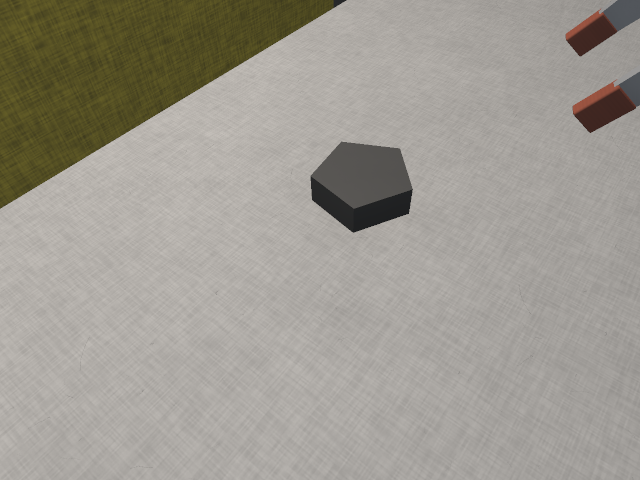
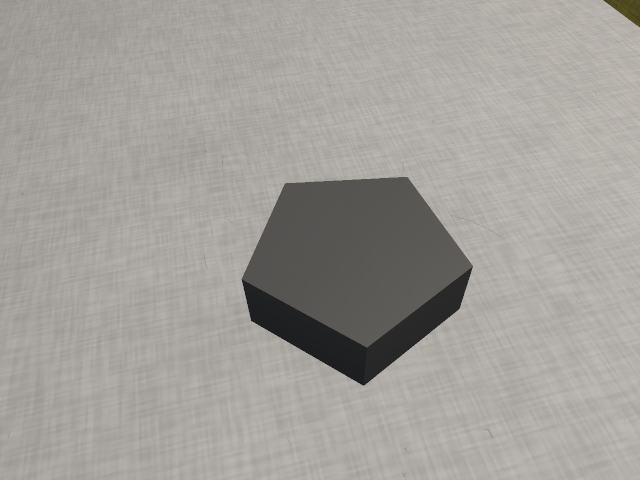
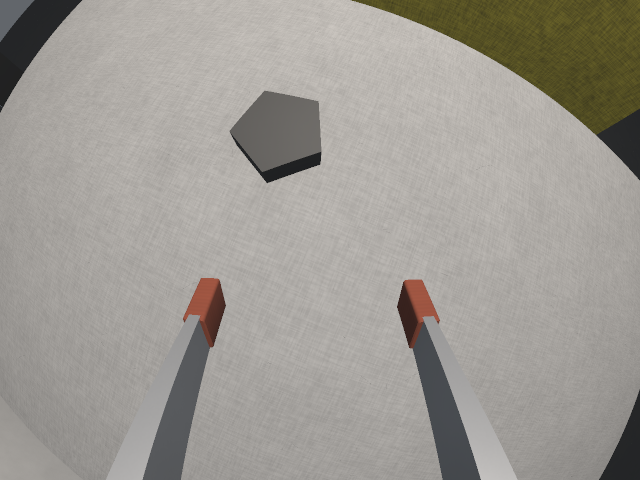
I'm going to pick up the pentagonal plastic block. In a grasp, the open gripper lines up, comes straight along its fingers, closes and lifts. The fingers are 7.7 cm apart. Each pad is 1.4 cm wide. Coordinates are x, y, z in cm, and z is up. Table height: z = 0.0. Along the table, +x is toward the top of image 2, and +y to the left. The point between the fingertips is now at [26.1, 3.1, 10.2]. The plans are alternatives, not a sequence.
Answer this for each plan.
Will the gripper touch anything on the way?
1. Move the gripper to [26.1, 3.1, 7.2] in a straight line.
No.
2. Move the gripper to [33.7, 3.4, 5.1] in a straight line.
No.
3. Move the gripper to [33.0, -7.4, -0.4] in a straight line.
Yes.
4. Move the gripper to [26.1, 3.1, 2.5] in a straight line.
No.
